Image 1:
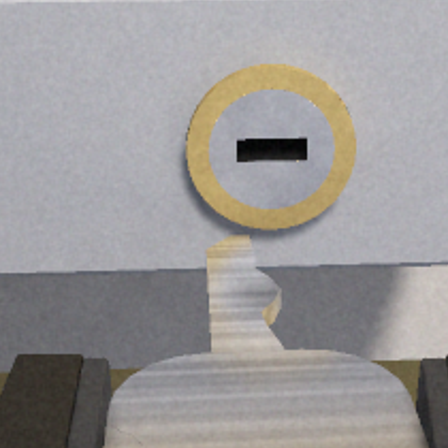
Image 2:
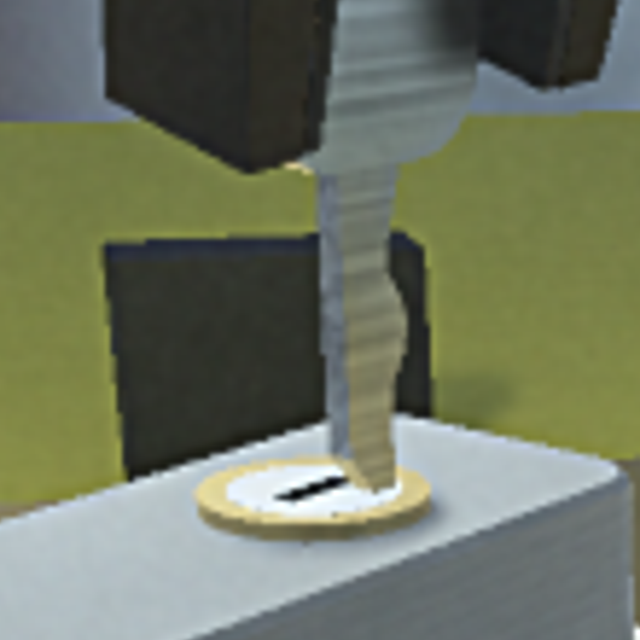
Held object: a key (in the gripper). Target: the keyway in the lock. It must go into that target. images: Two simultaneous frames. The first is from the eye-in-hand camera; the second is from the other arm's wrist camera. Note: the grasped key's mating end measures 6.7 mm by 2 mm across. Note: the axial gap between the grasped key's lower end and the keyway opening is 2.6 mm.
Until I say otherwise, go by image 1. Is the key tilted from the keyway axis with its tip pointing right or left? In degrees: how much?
Left, 1°
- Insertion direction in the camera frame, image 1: [-0.06, -0.22, 0.97]
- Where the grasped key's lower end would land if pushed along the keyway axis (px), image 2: (376, 522)
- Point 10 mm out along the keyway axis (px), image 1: (278, 185)
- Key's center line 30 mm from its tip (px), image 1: (260, 416)
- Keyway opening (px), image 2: (314, 489)
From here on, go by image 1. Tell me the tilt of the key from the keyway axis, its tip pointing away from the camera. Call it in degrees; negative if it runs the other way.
-1
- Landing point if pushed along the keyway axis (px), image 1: (238, 234)
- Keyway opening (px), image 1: (271, 149)
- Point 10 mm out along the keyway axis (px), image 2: (305, 359)
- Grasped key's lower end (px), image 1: (239, 245)
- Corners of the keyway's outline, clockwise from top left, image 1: (236, 139), (306, 137), (306, 160), (236, 161)
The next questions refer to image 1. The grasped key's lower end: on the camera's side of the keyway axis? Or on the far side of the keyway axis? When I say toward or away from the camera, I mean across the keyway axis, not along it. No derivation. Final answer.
Far side
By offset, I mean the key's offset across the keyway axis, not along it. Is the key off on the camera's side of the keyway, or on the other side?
the other side
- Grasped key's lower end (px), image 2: (374, 488)
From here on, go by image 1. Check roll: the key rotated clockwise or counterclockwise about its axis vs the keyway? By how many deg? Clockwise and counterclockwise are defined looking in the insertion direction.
0°
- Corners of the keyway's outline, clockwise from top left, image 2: (268, 497), (334, 475), (359, 481), (293, 503)
